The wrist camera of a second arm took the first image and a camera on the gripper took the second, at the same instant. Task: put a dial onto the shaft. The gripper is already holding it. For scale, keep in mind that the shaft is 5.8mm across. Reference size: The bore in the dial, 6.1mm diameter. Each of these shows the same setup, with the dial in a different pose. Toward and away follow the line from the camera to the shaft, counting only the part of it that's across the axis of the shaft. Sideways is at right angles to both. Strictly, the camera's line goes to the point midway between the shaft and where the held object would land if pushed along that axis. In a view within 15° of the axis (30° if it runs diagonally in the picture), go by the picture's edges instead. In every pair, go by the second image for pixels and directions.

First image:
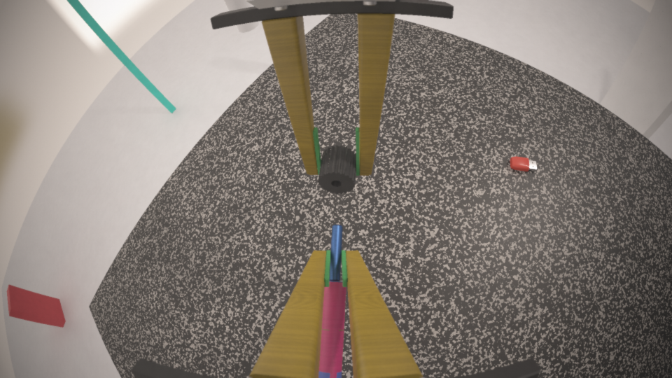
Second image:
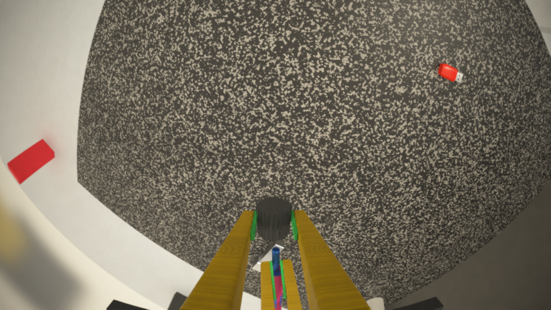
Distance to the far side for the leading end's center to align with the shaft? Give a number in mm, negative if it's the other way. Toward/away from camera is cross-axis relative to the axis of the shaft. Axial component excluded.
2
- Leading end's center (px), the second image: [273, 230]
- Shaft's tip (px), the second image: [275, 249]
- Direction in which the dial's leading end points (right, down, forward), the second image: [-0.03, 0.94, 0.33]

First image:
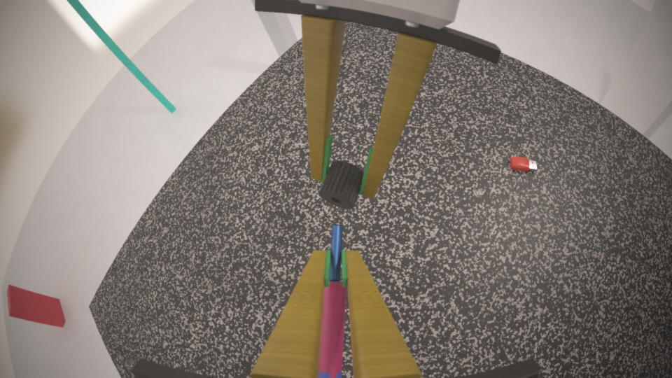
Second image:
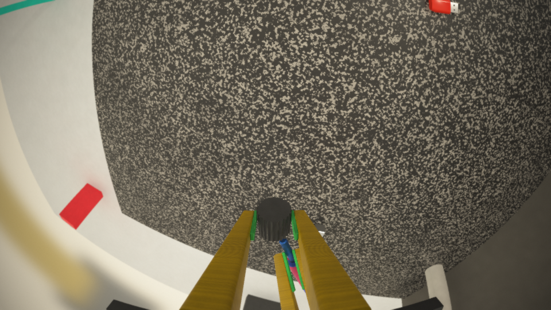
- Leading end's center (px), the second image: [274, 229]
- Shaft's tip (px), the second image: [282, 240]
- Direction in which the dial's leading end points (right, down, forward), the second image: [0.00, 0.84, 0.55]

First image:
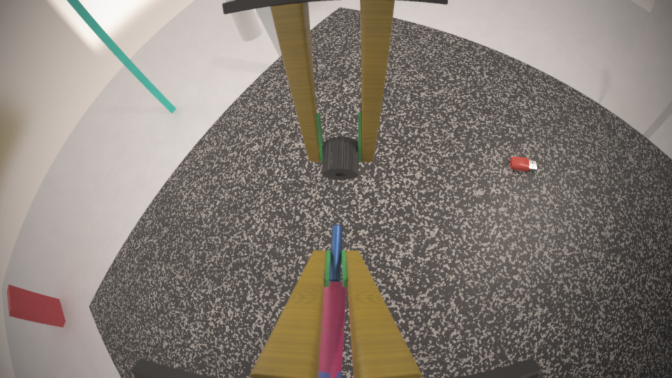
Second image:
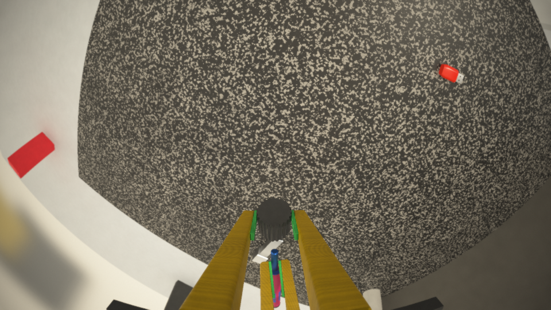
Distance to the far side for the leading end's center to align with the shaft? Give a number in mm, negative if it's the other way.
0
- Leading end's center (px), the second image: [274, 227]
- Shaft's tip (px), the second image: [274, 251]
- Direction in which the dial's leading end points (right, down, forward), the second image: [0.00, 0.76, 0.65]
